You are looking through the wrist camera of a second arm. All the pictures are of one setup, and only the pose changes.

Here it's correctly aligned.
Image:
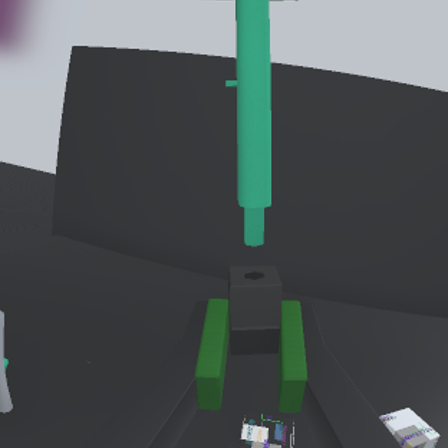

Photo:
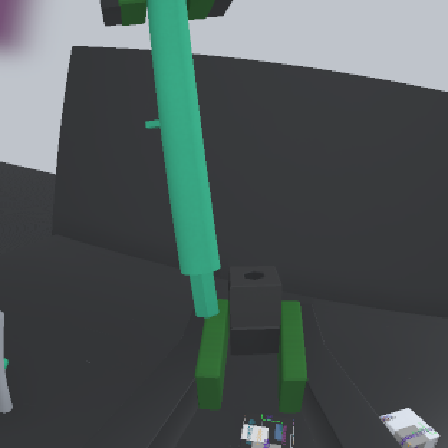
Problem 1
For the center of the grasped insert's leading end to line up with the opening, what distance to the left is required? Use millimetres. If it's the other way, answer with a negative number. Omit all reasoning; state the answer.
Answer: -12.2
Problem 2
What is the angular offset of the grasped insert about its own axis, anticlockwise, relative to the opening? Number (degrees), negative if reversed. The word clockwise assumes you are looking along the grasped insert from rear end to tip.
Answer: 5.3
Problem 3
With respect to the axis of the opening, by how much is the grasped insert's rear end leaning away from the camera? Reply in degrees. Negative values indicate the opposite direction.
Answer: 4.8
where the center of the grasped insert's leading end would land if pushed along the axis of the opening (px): (207,315)

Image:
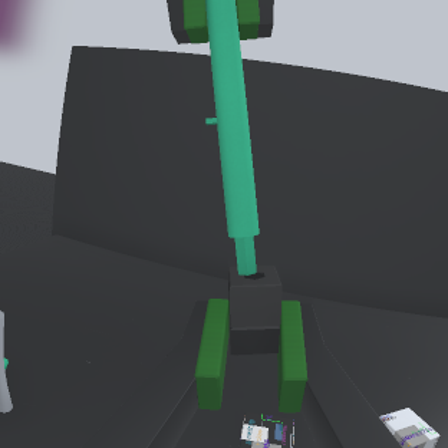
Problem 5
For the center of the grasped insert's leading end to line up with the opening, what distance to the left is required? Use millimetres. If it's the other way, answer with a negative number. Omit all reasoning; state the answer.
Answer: -1.9
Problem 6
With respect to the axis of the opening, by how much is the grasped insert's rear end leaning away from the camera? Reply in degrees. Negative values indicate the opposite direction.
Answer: 6.4
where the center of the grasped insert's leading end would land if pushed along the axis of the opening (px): (247,274)

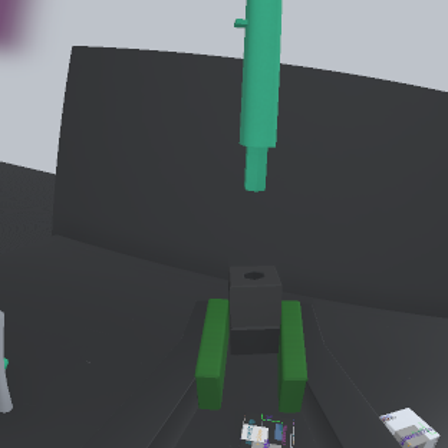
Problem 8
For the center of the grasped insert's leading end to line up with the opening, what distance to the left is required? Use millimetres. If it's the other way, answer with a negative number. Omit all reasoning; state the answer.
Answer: 0.2
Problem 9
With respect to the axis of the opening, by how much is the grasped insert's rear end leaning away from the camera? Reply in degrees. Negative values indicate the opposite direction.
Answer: 0.5
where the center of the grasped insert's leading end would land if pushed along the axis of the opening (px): (254,278)

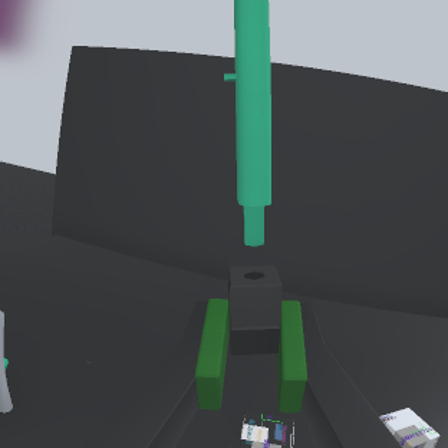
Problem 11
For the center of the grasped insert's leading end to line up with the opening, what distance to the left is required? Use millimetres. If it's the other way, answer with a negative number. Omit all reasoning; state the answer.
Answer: 0.0
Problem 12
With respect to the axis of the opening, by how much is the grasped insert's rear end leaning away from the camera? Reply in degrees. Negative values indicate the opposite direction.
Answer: -0.1
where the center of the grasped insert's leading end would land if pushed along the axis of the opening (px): (253,280)

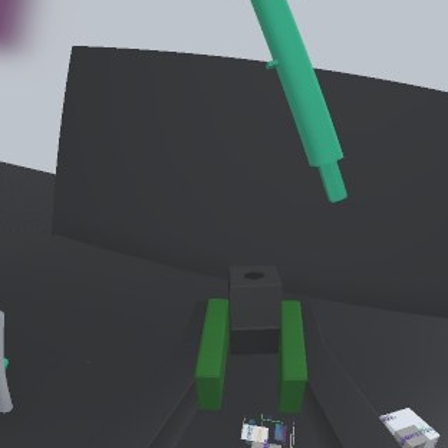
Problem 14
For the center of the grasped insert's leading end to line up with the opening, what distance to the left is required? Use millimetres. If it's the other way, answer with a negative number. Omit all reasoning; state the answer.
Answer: 24.9
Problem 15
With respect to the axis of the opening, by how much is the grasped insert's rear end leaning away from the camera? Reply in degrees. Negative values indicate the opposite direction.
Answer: 1.6
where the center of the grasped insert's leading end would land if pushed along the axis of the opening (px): (335,263)

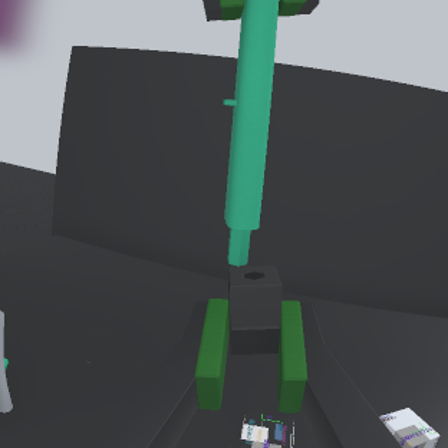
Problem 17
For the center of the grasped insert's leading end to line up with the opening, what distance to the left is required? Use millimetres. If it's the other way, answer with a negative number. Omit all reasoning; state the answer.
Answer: -4.8
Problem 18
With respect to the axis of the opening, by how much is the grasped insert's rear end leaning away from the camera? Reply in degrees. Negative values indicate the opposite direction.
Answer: -0.2
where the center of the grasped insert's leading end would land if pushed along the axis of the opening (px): (237,276)
